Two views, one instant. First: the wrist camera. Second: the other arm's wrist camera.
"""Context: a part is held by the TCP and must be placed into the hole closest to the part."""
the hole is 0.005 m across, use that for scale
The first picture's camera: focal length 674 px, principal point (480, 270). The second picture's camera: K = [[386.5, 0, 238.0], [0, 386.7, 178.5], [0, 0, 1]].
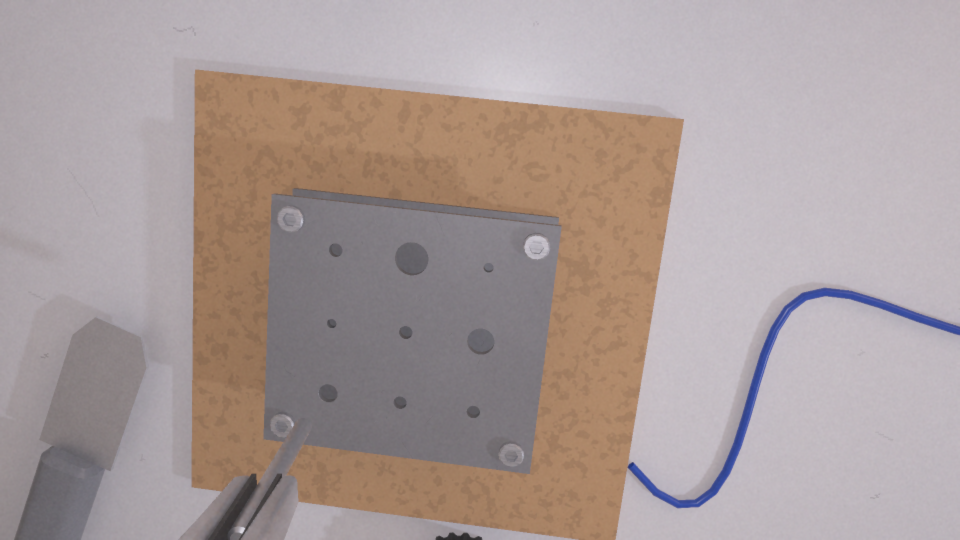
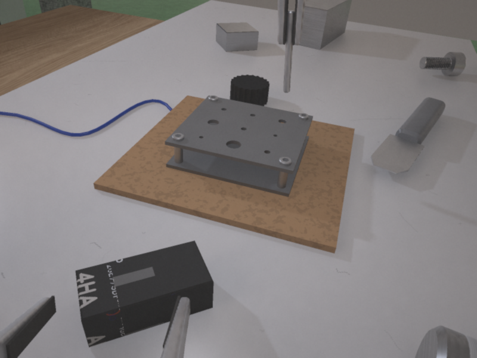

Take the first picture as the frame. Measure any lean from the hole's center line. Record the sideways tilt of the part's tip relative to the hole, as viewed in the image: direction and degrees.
Left, 5°
